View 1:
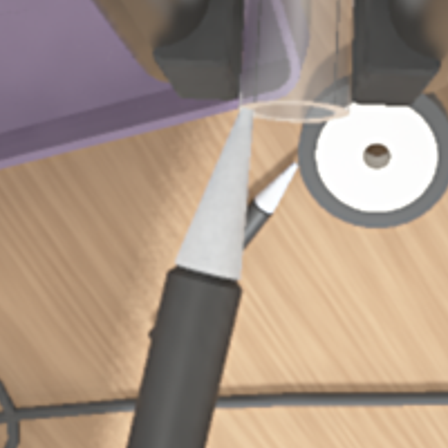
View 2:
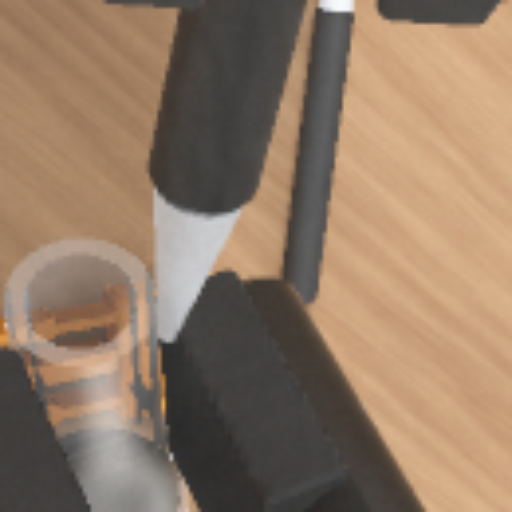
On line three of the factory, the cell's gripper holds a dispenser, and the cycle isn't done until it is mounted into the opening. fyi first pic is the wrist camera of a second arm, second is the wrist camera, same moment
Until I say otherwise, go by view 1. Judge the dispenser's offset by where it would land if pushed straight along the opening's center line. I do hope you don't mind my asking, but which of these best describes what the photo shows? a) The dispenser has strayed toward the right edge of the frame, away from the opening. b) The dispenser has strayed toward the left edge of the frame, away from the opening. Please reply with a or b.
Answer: b

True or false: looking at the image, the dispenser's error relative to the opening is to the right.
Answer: False

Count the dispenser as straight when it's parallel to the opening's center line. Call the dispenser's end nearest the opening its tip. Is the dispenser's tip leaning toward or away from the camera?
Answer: It's leaning toward the camera.

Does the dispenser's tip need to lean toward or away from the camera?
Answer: It needs to lean away from the camera.

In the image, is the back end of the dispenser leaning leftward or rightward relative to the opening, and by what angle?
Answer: Leftward, 11.6°

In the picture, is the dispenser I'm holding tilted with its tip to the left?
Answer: No

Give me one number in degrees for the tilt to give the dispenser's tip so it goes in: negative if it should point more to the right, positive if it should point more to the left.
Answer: +11.6°

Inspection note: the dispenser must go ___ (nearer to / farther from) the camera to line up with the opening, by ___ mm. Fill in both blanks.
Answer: Farther from, 6.3 mm
